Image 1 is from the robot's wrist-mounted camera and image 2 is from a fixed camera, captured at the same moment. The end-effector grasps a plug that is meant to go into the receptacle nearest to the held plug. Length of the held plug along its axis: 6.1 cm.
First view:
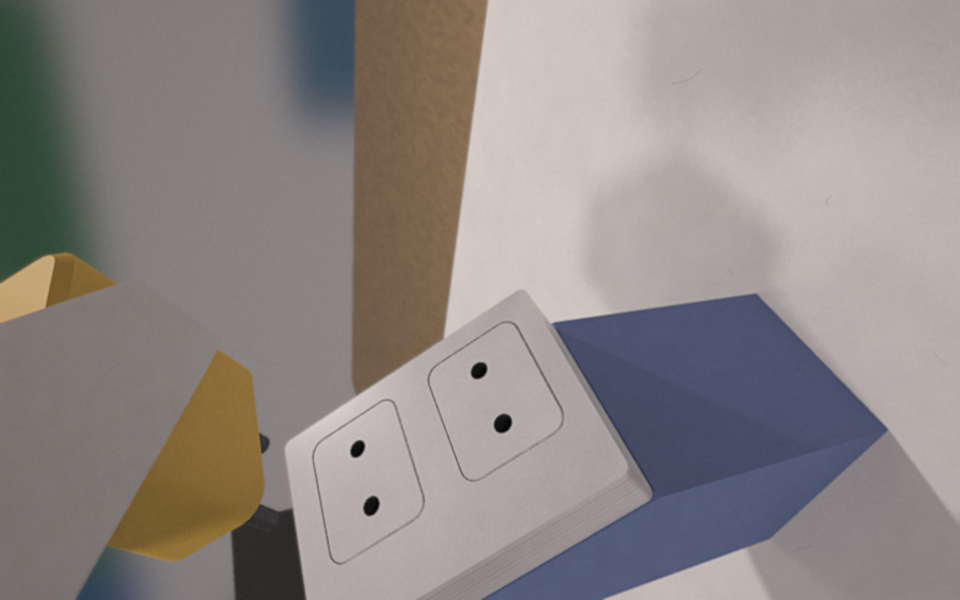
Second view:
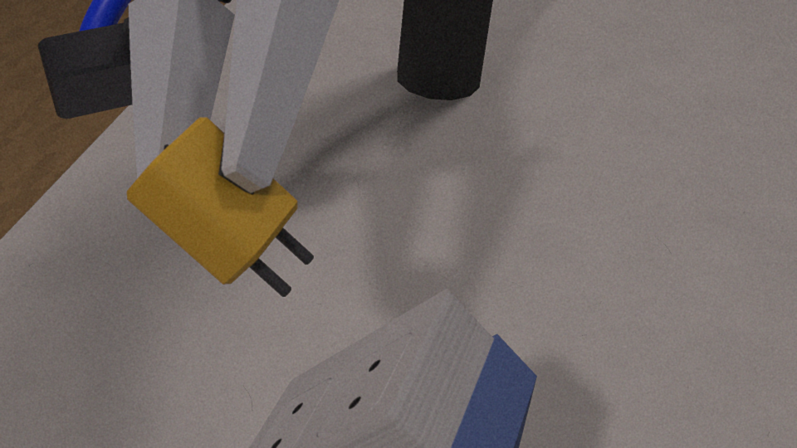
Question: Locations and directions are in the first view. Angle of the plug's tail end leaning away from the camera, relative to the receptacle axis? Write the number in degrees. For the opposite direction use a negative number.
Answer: -3
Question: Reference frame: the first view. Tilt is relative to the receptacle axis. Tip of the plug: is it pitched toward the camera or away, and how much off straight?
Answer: Away, 3°
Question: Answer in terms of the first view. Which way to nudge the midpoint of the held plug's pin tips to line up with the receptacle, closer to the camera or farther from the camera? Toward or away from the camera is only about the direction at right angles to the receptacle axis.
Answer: Farther
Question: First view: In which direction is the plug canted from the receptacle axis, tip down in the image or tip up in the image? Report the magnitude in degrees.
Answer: 3° down
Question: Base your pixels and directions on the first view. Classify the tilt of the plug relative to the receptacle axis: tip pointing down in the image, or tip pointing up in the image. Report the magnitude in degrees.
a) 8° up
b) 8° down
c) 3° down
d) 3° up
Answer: c
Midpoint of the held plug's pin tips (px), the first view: (267, 481)
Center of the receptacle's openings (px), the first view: (364, 476)
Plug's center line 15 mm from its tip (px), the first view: (219, 459)
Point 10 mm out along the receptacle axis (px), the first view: (342, 466)
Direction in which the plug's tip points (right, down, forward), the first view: [0.37, 0.54, 0.76]
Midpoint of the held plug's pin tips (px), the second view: (299, 276)
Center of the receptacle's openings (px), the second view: (364, 383)
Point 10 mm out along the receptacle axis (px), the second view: (344, 363)
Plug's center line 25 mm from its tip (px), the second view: (245, 227)
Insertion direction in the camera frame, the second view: [0.67, 0.71, 0.21]
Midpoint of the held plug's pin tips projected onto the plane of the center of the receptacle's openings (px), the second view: (379, 357)
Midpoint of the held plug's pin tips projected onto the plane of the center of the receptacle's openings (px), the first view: (374, 520)
